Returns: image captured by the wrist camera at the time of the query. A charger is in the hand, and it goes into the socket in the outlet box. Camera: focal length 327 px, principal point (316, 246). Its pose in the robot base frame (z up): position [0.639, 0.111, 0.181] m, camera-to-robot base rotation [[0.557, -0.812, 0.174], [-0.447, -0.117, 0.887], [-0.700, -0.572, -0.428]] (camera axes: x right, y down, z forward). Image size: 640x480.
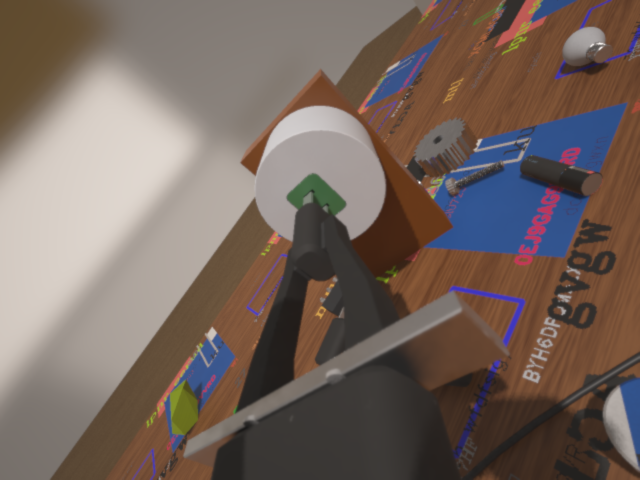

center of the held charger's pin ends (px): (315, 202)
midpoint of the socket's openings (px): (316, 201)
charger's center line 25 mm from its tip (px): (315, 225)
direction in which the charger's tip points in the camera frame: [0.00, -0.60, 0.80]
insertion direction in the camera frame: [0.00, -0.60, 0.80]
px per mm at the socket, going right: 1.7
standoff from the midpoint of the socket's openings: 1 mm
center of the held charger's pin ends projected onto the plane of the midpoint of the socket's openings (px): (315, 201)
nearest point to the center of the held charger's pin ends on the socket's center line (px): (316, 202)
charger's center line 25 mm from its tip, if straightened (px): (315, 225)
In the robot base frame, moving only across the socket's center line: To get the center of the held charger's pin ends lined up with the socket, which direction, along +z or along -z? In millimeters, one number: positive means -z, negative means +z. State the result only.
0
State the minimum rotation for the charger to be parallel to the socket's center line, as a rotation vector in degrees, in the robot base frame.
[0, 0, 0]
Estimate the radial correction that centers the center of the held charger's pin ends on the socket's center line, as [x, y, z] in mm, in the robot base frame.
[0.2, -0.2, -0.5]
